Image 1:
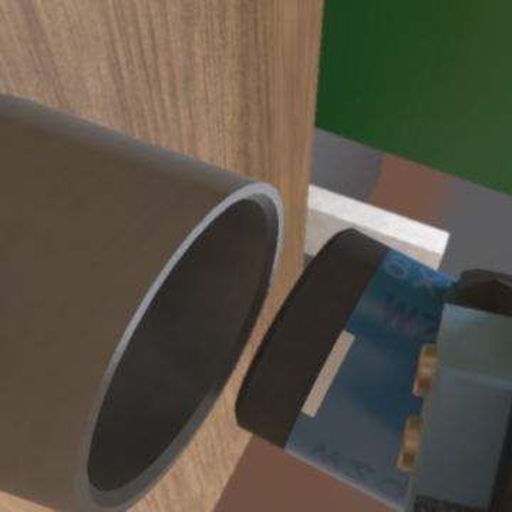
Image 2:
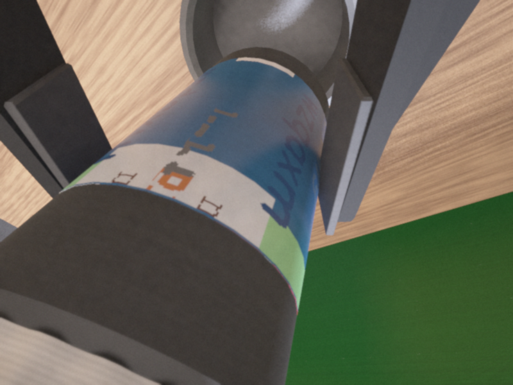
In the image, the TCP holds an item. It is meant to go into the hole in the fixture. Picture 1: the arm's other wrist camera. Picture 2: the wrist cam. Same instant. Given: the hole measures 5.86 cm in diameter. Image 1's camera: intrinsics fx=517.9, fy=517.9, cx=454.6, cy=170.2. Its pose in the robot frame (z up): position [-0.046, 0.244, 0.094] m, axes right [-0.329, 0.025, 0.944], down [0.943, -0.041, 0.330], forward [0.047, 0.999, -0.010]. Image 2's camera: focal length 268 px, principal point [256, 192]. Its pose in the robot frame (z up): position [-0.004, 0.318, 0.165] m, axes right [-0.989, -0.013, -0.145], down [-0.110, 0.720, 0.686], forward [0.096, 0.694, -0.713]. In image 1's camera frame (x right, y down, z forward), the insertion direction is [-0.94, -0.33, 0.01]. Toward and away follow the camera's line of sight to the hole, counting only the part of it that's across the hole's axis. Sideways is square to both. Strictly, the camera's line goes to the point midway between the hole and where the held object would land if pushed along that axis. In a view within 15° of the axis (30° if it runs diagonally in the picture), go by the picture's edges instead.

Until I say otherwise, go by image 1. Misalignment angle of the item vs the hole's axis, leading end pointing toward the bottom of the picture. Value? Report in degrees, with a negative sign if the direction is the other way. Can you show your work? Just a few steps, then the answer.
Leading end at [295, 317]
30 mm back along its center line: [402, 372]
If it were straight, that would be at [408, 357]
The difference has a component of 16.4 px toward the bottom of the picture
At about 4.32 px/mm, that's 16.4 / 4.32 = 3.8 mm
Its rear end leans asin(3.8 / 30) = 7° that way, so its leading end points toward the top of the picture
=> -7

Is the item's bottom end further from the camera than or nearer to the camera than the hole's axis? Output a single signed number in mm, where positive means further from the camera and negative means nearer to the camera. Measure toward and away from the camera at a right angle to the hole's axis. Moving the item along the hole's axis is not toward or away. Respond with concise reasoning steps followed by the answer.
Image 1: leading end at [295, 317], hole at [206, 335]
Image 2: leading end at [263, 117], hole at [267, 48]
Let g be the gap along the axis, d the offset away from image 1's camera, and s the offset downward in image 1
s ≈ -9.8 mm
In image 1 it looks 16.9 mm out along the axis: 0.95 g + 0.31 d + 0.01 s = 16.9
In image 2 it looks 22.8 mm out along the axis: 0.29 g + 0.95 d - 0.08 s = 22.8
Solving: g = 11.5 mm, d = 19.7 mm
=> +19.7

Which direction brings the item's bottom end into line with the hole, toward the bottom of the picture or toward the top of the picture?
Down
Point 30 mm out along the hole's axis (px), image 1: [342, 383]
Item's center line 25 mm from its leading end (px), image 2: [244, 151]
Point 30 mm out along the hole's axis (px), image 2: [255, 79]
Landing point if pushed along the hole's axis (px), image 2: [266, 104]
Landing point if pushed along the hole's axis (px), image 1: [251, 301]

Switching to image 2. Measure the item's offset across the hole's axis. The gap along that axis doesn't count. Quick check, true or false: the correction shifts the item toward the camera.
True
